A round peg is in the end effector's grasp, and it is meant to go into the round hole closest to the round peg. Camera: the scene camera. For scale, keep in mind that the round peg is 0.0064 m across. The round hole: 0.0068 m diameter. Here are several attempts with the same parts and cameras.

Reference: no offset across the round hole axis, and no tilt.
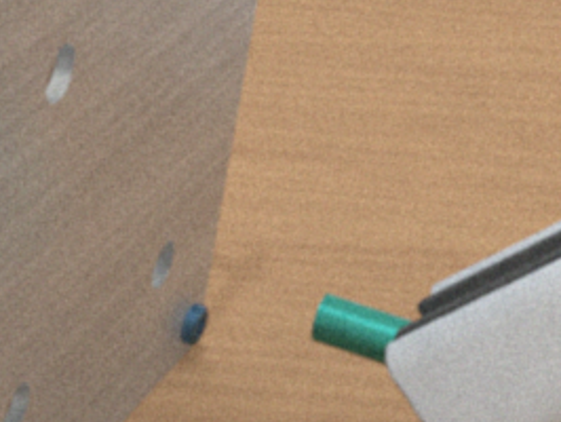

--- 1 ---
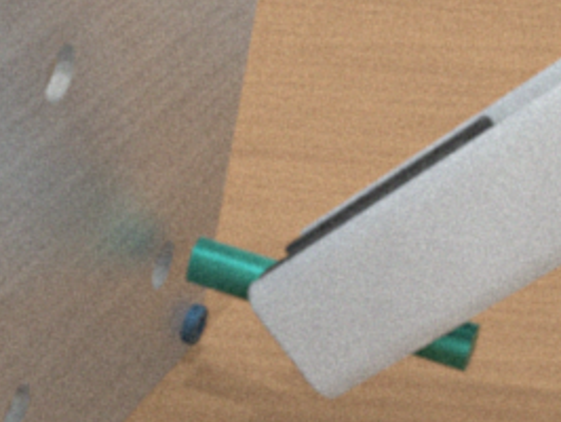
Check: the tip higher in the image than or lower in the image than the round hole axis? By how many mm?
2.0 mm higher
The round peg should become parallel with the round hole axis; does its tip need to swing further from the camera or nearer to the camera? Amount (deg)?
3° further
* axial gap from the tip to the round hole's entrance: 3.0 mm

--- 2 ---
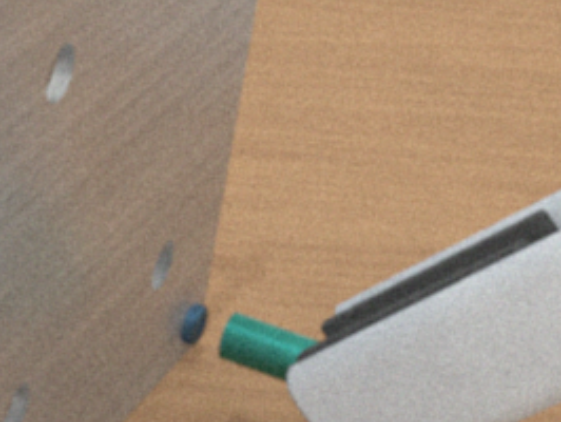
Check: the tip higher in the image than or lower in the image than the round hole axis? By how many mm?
6.0 mm lower
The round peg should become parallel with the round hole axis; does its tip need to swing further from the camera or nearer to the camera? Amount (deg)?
2° nearer
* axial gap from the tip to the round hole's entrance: 11.5 mm

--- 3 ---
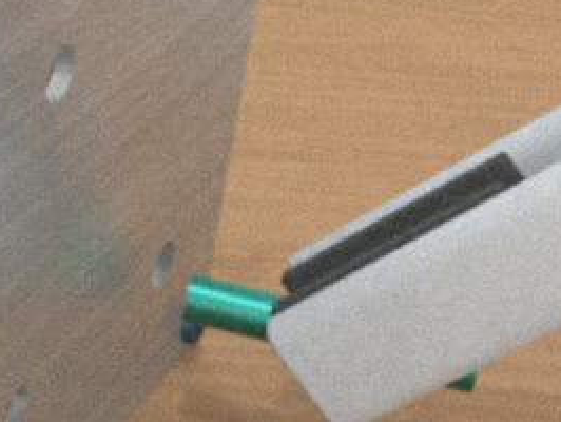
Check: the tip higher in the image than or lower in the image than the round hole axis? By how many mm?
3.0 mm lower
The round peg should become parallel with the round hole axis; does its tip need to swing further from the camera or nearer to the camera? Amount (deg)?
11° further
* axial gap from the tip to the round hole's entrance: 5.1 mm

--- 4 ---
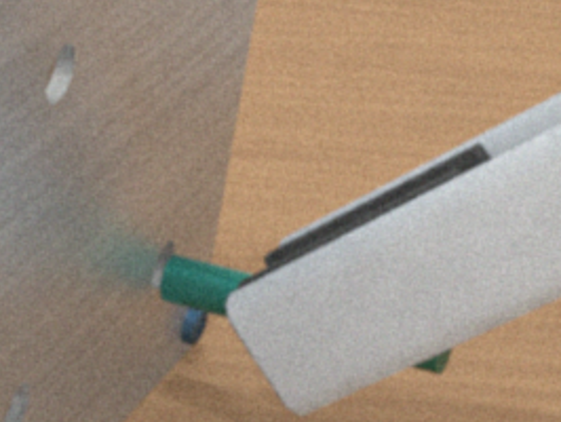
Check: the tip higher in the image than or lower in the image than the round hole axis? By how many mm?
1.4 mm lower
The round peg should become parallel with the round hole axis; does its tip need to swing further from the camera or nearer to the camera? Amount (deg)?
4° nearer
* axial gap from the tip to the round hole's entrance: 1.2 mm

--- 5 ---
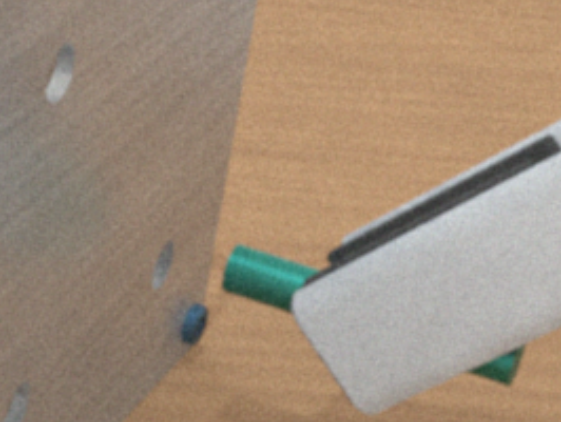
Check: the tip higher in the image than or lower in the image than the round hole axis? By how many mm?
2.4 mm higher
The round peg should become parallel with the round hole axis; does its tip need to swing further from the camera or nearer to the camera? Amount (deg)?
0°
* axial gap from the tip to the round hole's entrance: 9.8 mm

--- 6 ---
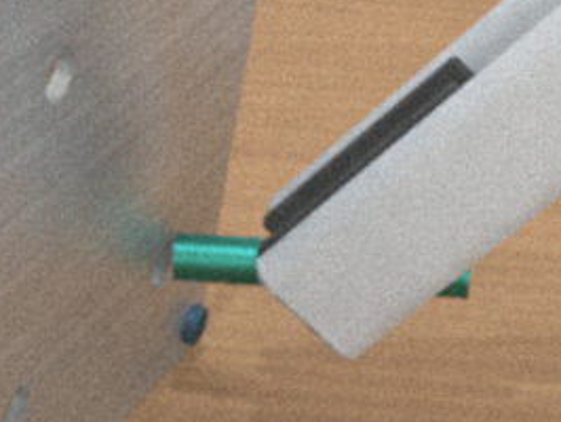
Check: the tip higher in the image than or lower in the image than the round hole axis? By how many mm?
1.5 mm higher
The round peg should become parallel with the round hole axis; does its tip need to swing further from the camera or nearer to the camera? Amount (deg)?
10° further
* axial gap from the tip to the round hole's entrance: 1.1 mm

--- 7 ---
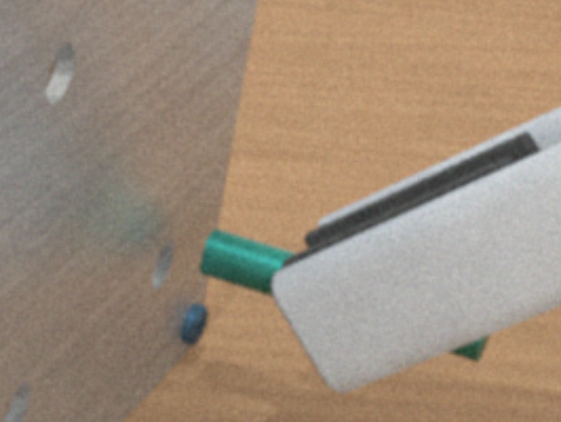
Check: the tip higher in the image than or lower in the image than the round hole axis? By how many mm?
3.5 mm higher
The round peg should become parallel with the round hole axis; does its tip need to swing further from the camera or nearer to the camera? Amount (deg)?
1° further
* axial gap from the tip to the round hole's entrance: 3.9 mm
